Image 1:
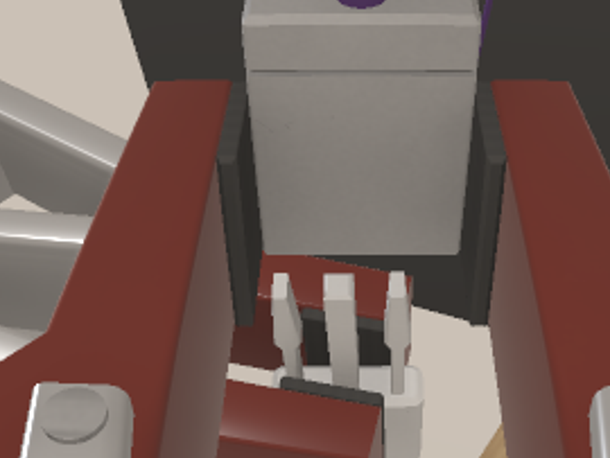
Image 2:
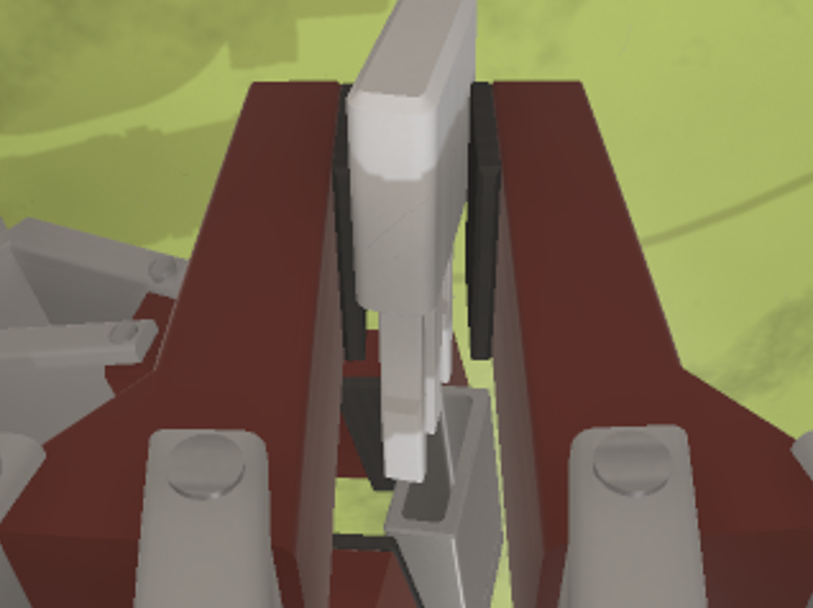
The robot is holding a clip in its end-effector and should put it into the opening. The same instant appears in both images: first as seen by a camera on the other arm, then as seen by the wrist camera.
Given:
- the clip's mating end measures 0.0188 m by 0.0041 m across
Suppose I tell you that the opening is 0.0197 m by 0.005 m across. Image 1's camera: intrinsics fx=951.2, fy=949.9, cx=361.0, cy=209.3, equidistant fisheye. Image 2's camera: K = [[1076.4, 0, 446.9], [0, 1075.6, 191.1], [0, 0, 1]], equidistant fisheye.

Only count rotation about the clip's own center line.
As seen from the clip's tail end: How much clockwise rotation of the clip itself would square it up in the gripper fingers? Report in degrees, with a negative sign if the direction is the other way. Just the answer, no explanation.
-11.9

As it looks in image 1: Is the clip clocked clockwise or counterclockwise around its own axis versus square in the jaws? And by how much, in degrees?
11.9° counterclockwise

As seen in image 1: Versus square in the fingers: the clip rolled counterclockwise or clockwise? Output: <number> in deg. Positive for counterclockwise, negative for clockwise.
11.9
